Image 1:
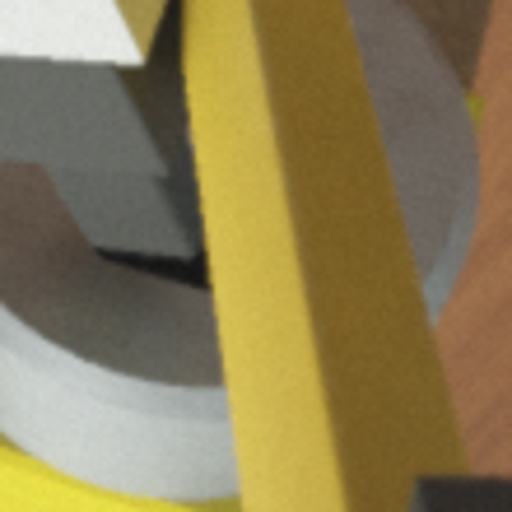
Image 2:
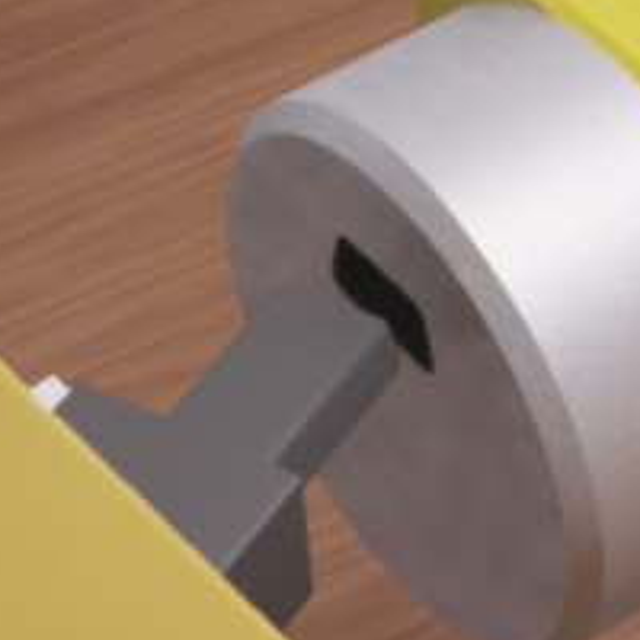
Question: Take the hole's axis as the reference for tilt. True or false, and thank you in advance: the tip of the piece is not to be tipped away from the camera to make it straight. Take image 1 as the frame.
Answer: False
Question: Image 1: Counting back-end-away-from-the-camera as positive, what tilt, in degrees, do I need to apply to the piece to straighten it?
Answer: -4 degrees
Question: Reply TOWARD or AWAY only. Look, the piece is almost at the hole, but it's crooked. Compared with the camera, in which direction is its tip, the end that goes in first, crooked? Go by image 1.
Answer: TOWARD
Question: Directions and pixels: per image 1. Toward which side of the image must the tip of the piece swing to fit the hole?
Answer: Left
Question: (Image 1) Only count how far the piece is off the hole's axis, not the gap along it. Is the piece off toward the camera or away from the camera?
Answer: toward the camera
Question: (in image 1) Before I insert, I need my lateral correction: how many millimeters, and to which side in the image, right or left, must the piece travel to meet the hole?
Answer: 1 mm, right
